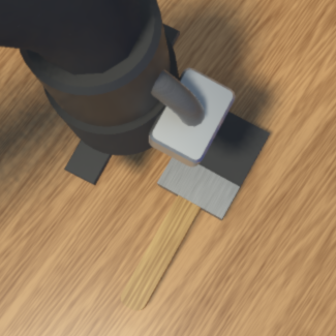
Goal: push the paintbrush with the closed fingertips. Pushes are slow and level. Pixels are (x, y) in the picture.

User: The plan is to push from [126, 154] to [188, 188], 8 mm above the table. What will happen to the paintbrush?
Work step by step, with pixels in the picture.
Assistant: In the picture, it goes mostly right.
The center of mass is at [195, 191].
The push's line passes through the center of mass.
Pushing right, through the center of mass, slides it with almost no turn.
Answer: It slides along with almost no turn.
